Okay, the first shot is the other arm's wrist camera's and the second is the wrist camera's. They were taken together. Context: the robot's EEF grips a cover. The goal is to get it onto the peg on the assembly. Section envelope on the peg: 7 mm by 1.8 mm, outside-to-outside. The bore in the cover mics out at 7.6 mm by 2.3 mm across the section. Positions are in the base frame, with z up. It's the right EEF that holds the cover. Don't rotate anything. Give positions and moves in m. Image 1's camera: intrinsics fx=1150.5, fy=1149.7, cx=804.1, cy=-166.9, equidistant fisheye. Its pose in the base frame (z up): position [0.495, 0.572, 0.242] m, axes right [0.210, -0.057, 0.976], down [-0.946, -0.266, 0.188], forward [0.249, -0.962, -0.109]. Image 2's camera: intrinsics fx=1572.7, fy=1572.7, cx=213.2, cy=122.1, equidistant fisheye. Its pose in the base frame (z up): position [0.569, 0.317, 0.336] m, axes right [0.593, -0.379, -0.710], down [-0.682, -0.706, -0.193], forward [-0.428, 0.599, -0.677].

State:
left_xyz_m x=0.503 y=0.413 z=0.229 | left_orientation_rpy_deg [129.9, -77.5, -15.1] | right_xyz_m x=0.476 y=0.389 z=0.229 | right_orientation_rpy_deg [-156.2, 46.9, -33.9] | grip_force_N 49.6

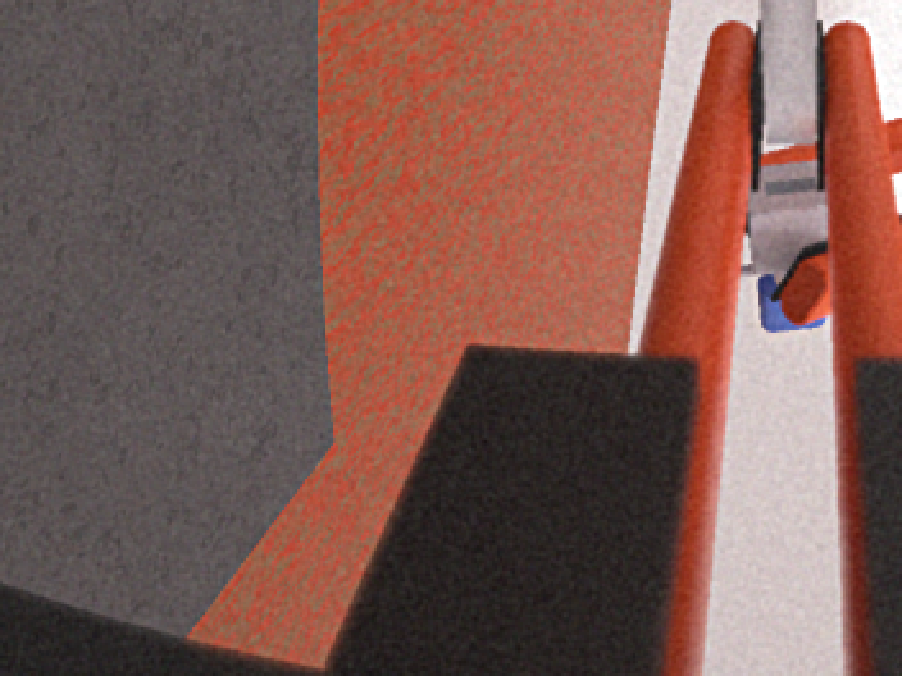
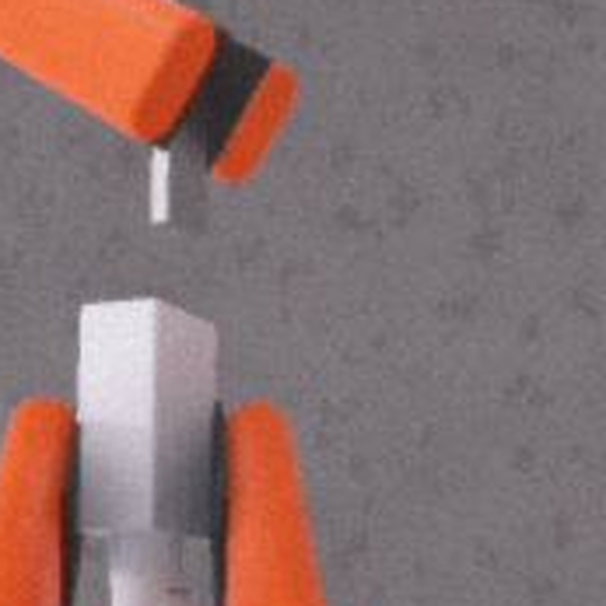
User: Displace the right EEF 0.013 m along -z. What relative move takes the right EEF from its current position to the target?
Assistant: x=0.000 y=0.000 z=-0.013
